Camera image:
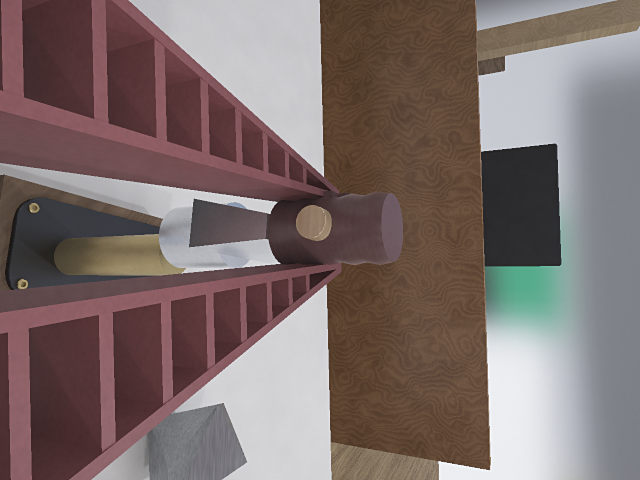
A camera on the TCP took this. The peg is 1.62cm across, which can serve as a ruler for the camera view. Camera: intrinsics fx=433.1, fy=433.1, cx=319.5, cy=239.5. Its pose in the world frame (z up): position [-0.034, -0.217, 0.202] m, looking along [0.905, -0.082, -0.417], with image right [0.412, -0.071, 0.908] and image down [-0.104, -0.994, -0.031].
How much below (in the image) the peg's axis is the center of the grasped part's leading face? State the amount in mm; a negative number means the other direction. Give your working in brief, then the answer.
Leading end at (182, 237), peg at (175, 254)
Gap along the axis ≈ 7.9 mm
Pushed straight on, it lands at (165, 238)
Its miss has a component of 16.4 px toward the top of the picture
Scale that way ≈ 2.65 px/mm
Offset = 16.4 / 2.65 = 6.2 mm
=> -6.2
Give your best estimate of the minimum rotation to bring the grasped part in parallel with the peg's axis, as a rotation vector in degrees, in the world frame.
[0, 3, 0]
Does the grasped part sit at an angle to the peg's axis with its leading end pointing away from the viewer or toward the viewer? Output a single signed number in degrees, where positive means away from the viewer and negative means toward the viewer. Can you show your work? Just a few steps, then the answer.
If it were straight, the grasped part would be seen about 48° from end-on
It's seen about 45° from end-on
Its rear end leans 48 - 45 = 3° toward the viewer, so its leading end points away from the viewer
=> 3
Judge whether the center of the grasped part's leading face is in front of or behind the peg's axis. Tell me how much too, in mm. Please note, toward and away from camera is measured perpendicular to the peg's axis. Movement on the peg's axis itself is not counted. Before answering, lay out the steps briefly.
Leading end at (182, 237), peg at (175, 254)
Gap along the axis ≈ 7.9 mm
Pushed straight on, it lands at (165, 238)
Its miss has a component of 8.8 px toward the viewer
Scale that way ≈ 1.94 px/mm
Offset = 8.8 / 1.94 = 4.5 mm
=> 4.5 mm in front
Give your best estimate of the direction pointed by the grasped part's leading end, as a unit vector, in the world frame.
[0.05, -0.01, -1.00]
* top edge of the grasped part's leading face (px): (181, 207)
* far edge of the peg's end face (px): (189, 253)
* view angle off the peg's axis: 47°
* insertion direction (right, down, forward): [-0.91, 0.03, 0.42]
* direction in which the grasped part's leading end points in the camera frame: [-0.89, 0.03, 0.46]
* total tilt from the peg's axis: 3°
